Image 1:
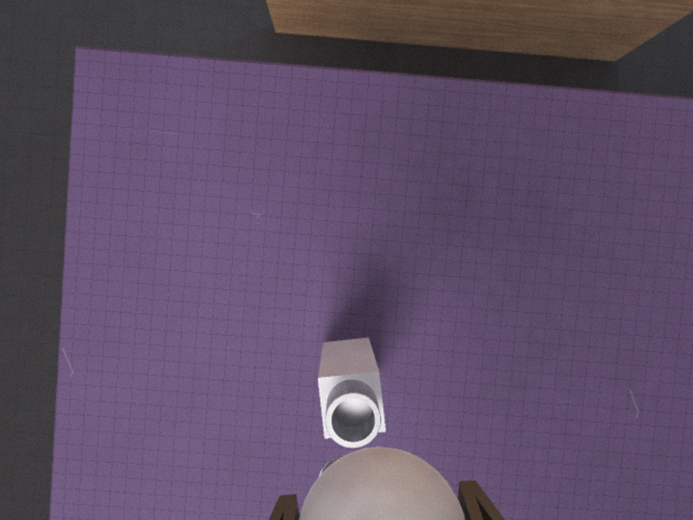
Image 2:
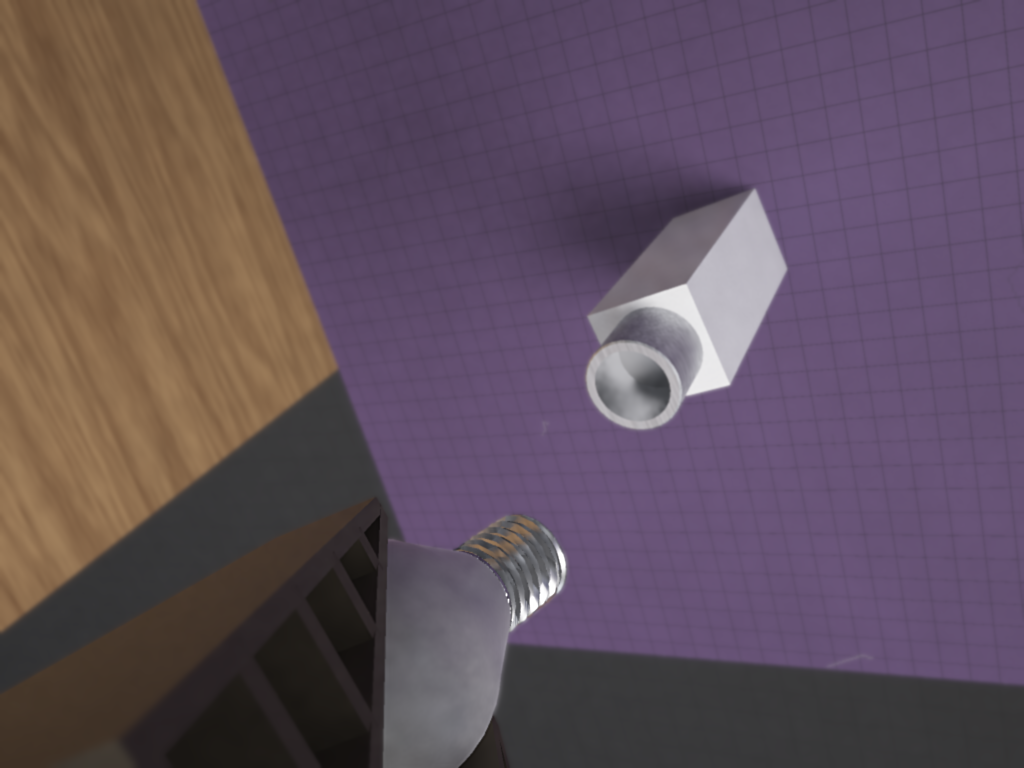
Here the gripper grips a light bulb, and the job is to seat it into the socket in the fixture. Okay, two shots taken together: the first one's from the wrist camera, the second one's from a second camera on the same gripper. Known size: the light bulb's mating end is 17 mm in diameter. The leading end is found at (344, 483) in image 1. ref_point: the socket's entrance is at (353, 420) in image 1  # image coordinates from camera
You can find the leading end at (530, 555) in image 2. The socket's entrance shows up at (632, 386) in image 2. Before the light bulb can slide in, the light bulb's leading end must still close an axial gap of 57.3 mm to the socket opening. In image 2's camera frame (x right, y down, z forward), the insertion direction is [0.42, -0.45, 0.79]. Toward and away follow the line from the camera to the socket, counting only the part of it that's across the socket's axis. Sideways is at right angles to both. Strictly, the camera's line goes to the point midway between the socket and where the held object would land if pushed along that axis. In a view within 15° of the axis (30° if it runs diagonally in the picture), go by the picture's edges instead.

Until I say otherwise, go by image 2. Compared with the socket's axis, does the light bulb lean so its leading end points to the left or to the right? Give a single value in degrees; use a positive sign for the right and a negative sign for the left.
15
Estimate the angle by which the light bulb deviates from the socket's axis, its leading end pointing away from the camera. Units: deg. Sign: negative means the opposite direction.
1
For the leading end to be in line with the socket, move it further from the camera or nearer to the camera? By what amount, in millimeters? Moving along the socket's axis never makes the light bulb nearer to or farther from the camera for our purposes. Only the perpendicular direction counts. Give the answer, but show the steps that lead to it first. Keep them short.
Image 2: leading end at (530, 555), socket at (632, 386)
Image 1: leading end at (344, 483), socket at (353, 420)
Let g be the gap along the axis, d the offset away from image 2's camera, and s the offset to the right in image 2
s ≈ 1.8 mm
In image 2 it looks 35.1 mm out along the axis: 0.55 g + 0.84 d - 0.01 s = 35.1
In image 1 it looks 17.3 mm out along the axis: 0.34 g - 0.74 d + 0.58 s = 17.3
Solving: g = 57.2 mm, d = 4.3 mm
Answer: Nearer, 4.3 mm
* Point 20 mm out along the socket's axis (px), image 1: (354, 439)
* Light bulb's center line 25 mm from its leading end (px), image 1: (366, 514)
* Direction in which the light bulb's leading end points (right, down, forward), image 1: [-0.22, 0.12, 0.97]
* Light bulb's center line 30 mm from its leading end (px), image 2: (416, 637)
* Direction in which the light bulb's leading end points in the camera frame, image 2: [0.61, -0.28, 0.74]
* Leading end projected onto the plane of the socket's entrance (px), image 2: (630, 404)
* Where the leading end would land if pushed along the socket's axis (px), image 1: (342, 415)
